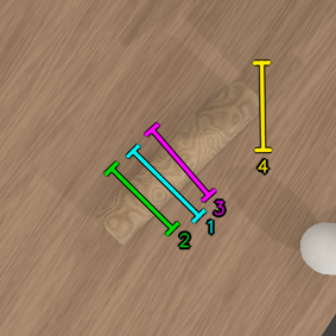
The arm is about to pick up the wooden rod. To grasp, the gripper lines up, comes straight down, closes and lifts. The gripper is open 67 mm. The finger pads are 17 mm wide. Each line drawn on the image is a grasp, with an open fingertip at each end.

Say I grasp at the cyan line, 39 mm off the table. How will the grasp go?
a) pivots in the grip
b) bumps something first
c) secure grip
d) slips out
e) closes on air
e
